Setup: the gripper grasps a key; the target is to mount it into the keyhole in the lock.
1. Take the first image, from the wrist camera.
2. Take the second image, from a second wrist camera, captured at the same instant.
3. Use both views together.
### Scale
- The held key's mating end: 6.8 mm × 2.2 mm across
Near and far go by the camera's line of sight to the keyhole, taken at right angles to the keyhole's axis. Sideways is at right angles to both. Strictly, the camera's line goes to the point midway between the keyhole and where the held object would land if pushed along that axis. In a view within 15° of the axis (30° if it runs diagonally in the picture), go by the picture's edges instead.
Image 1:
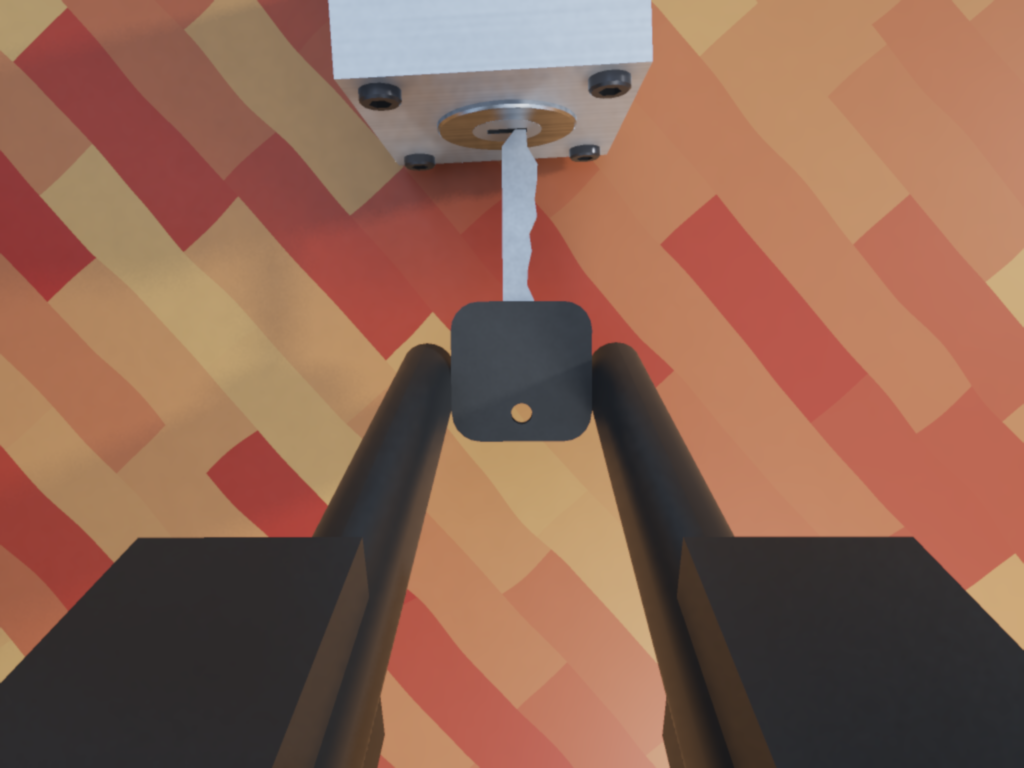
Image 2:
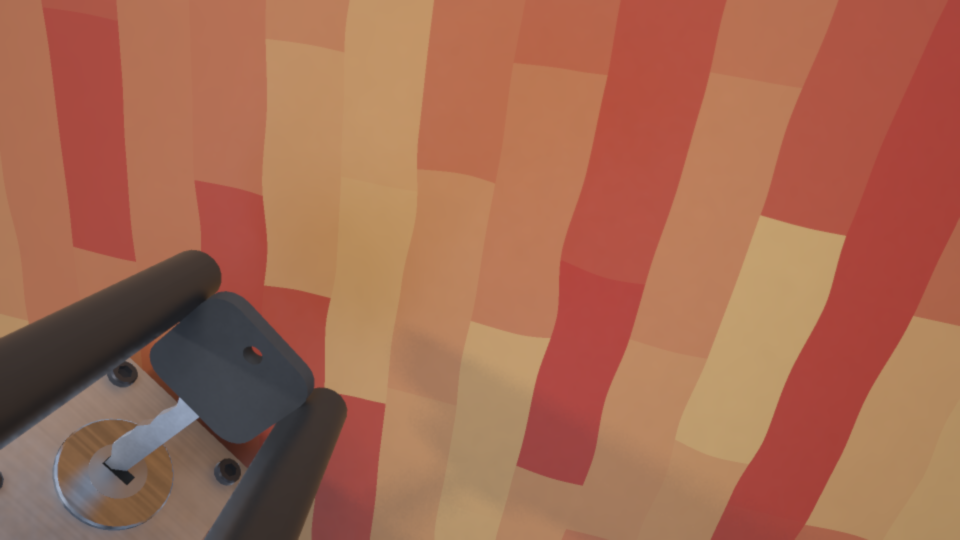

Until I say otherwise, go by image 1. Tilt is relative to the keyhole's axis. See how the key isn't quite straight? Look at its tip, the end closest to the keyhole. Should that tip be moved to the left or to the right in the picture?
Left
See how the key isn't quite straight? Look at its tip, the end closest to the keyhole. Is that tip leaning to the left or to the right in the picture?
Right
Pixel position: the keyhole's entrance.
(507, 130)
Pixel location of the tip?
(520, 131)
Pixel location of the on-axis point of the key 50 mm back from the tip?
(521, 398)
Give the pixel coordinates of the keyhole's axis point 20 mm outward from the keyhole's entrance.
(512, 240)
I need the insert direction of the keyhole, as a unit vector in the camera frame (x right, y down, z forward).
[-0.05, -1.00, -0.09]
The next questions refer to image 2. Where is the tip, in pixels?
(111, 462)
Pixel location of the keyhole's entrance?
(118, 470)
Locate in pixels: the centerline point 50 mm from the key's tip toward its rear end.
(248, 357)
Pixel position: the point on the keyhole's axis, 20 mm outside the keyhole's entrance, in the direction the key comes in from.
(165, 430)
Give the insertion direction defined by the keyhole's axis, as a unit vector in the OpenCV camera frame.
[-0.73, 0.55, 0.41]
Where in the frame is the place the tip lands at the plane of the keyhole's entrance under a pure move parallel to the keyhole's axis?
(111, 462)
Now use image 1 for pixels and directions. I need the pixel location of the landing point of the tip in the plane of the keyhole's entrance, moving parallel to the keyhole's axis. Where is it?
(520, 130)
